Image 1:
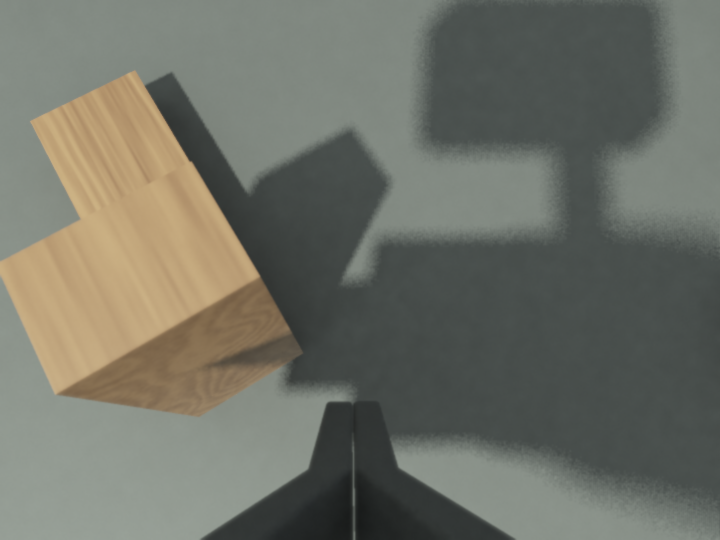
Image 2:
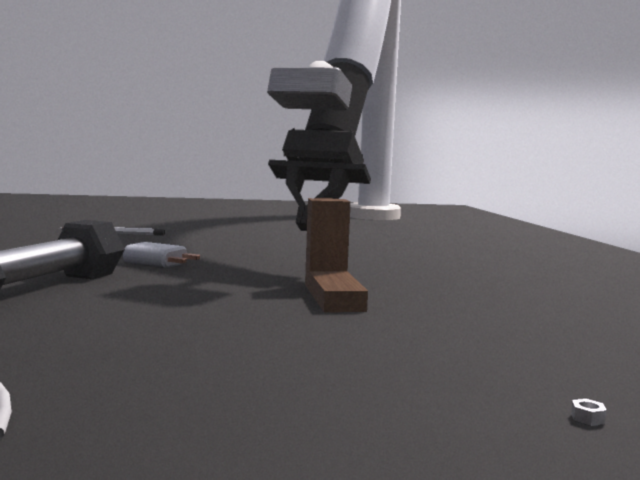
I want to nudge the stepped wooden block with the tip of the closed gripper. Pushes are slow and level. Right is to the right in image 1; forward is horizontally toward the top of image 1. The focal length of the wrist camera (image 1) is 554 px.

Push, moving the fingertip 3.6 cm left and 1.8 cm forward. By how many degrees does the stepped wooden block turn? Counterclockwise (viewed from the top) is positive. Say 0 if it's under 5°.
-12

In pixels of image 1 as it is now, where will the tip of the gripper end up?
(162, 340)

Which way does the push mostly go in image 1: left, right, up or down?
left
